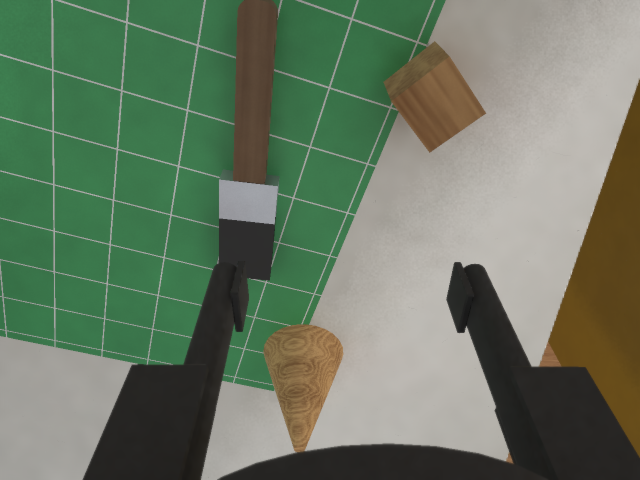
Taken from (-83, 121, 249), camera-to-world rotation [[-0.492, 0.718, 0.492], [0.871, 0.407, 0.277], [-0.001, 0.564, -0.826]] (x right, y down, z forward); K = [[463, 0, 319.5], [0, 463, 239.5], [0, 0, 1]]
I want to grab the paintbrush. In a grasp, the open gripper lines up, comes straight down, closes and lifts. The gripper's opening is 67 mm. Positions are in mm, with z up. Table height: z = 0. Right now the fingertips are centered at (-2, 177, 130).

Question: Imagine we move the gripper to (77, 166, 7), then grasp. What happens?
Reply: It's held firmly, and lifts cleanly.

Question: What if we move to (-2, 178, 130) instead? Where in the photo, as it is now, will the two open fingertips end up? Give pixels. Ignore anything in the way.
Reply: (250, 280) and (451, 281)

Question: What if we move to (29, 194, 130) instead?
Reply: (254, 354) and (432, 355)

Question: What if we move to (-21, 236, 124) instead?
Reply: (422, 298) and (609, 299)

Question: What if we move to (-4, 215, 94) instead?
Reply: (342, 256) and (503, 257)
